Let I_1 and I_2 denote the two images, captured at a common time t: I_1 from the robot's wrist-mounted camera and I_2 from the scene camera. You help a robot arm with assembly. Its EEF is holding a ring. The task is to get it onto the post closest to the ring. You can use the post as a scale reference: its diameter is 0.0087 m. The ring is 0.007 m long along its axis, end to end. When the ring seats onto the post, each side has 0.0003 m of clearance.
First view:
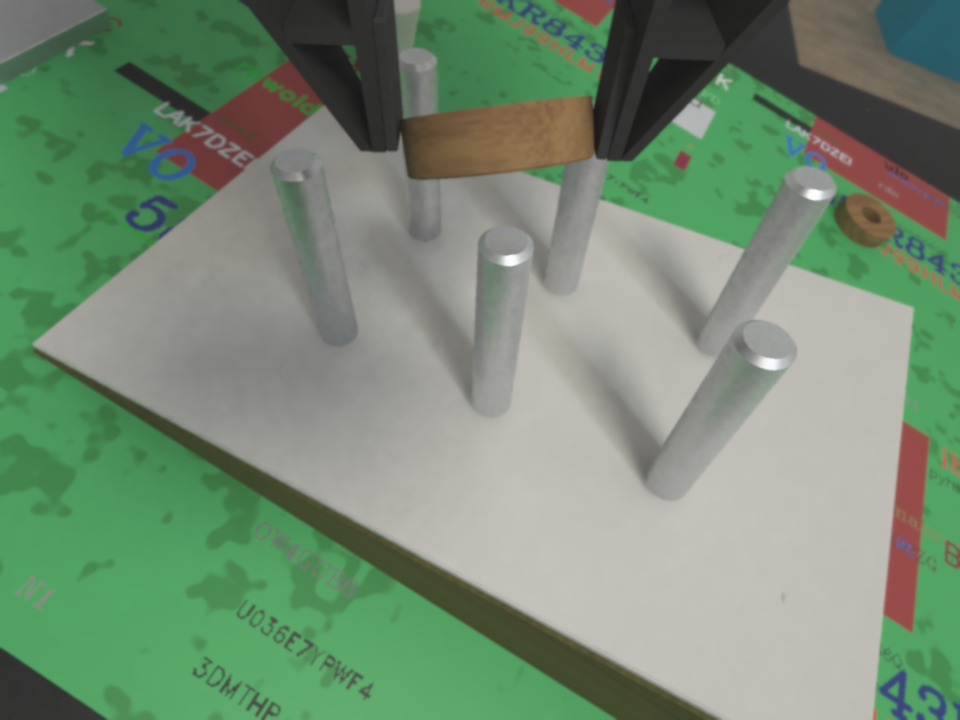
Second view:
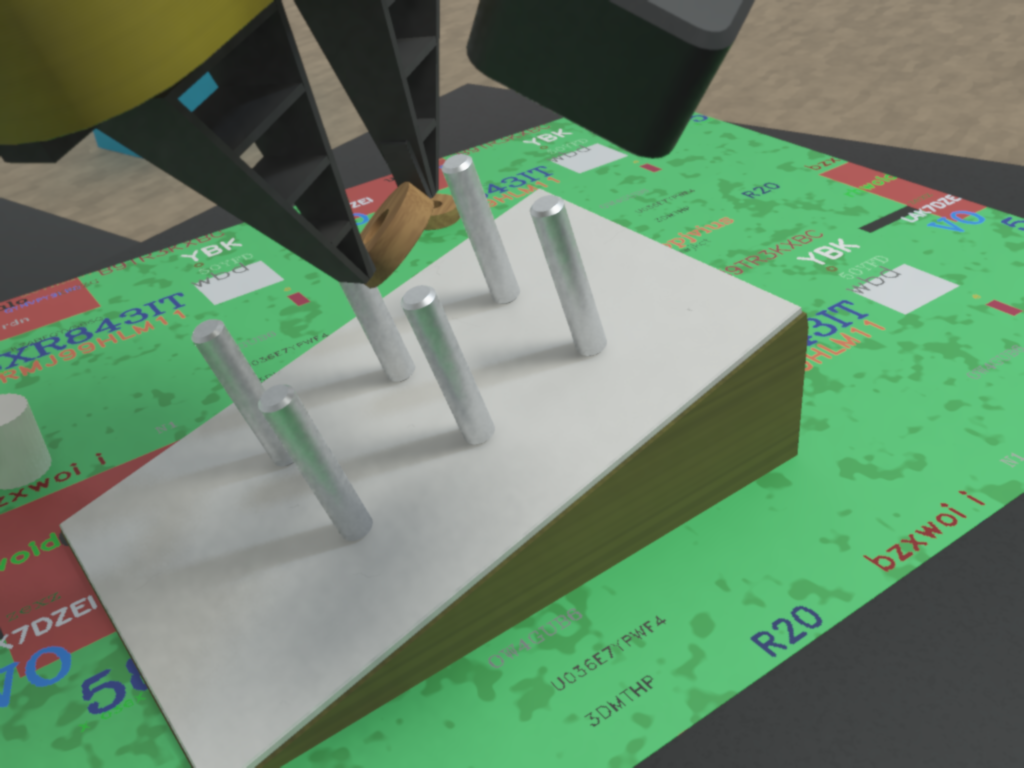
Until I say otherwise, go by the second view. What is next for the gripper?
Tilt the ring's back end 29 deg to the right and 18 deg nearer to the camera, pivoting on its leading end. Move the ring 1.5 mm to the left and 4.2 mm further from the camera. Then guide it straight on.
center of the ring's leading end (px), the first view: (500, 166)
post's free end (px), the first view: (506, 240)
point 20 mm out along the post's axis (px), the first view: (517, 122)
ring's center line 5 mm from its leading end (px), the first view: (496, 124)
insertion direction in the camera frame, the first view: [-0.03, 0.58, 0.82]
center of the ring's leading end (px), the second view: (401, 244)
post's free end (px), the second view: (416, 294)
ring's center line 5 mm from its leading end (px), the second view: (382, 231)
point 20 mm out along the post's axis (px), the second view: (385, 225)
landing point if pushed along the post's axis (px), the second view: (426, 301)
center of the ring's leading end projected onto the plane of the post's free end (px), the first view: (493, 258)
